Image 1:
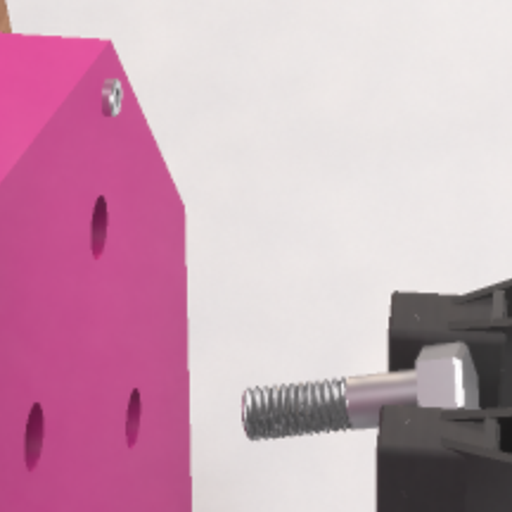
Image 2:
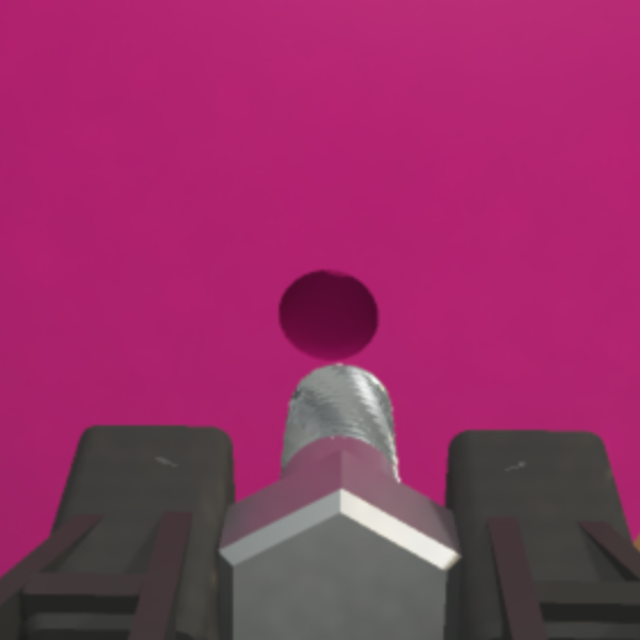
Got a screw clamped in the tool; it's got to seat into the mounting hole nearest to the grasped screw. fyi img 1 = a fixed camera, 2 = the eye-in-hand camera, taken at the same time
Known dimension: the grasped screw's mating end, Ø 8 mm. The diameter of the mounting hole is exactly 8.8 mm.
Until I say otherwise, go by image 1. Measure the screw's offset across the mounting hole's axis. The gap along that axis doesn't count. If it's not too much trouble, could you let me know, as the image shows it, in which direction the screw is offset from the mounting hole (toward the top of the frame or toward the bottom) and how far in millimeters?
Toward the top of the frame, 1.7 mm
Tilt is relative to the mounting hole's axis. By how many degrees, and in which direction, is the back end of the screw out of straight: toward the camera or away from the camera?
6°, toward the camera
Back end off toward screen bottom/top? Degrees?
Toward screen top, 10°
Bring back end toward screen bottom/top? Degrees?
Toward screen bottom, 10°
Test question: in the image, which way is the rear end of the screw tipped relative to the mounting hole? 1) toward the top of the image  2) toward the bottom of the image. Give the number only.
1
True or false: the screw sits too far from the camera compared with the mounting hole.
True
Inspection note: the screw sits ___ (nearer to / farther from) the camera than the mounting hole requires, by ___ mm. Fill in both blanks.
Farther from, 1.5 mm
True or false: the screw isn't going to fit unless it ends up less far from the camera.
True
